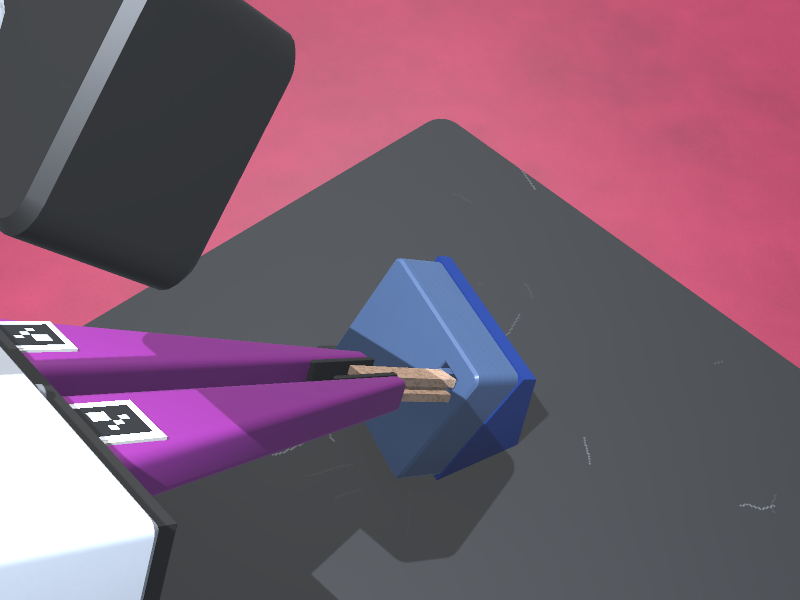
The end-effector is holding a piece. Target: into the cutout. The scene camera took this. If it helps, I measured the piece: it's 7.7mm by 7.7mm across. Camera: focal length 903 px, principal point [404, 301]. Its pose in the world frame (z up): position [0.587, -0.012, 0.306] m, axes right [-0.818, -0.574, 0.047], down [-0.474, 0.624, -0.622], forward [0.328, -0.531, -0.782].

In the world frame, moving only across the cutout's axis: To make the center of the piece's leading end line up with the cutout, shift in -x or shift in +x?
+x

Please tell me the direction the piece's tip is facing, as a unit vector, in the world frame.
[-0.45, -0.73, -0.52]

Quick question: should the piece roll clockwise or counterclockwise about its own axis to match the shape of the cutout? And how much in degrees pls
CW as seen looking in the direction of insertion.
clockwise, 24°

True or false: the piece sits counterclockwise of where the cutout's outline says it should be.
True.

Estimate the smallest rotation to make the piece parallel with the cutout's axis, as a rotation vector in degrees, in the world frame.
[-1, -2, 3]

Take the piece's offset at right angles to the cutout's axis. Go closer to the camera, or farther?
Farther.

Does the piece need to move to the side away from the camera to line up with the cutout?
Yes

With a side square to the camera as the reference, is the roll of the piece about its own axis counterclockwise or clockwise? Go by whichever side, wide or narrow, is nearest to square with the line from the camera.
clockwise

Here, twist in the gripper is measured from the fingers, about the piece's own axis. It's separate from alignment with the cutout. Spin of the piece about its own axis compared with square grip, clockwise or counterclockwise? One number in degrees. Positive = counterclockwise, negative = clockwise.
0

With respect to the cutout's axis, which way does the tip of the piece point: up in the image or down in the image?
down

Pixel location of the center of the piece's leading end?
[444, 385]

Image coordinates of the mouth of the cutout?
[444, 379]

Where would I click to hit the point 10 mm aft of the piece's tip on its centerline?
[420, 384]

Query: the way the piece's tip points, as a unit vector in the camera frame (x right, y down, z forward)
[0.76, 0.08, 0.64]

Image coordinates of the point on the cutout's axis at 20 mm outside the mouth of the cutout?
[397, 380]

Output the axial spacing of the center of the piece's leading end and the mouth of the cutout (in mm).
0.7 mm

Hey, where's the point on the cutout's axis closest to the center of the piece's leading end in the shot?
[442, 379]

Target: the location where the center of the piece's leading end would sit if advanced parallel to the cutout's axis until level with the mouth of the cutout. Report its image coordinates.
[446, 385]
